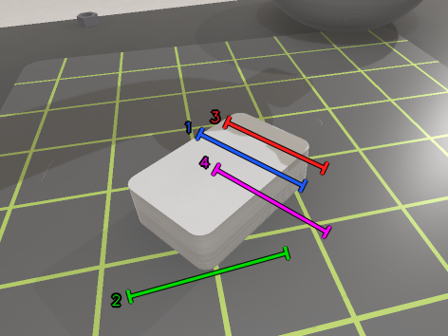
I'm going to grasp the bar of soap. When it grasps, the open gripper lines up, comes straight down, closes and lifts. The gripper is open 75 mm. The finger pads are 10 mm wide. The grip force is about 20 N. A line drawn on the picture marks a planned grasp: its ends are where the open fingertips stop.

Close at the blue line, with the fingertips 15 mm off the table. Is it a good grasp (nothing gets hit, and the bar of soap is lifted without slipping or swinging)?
Yes
